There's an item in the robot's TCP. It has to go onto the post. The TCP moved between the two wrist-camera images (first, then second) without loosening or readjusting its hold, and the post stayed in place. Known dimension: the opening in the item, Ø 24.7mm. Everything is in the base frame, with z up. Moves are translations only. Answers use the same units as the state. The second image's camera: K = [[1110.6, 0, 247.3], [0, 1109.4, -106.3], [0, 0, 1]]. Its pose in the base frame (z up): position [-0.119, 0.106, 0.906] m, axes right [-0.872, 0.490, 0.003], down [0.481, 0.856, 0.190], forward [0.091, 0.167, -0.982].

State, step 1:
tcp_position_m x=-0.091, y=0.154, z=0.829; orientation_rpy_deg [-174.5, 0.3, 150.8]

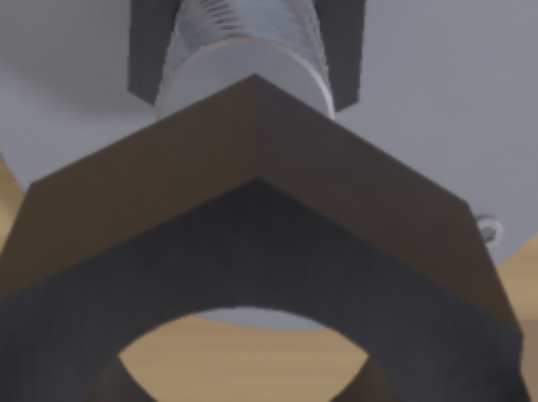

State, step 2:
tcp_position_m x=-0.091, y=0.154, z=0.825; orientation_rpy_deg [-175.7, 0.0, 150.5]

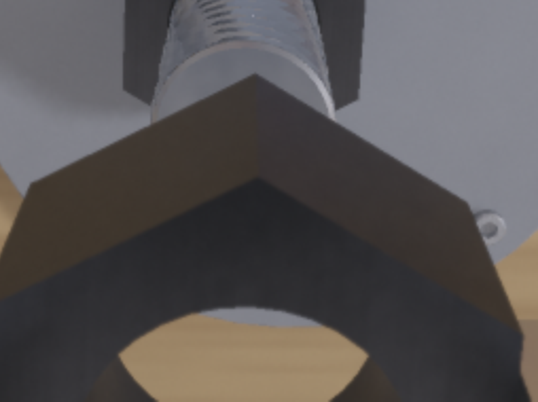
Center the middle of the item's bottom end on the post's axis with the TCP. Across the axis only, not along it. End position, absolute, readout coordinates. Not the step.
x=-0.091, y=0.154, z=0.825

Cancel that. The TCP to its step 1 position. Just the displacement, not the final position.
x=0.000, y=0.000, z=0.004
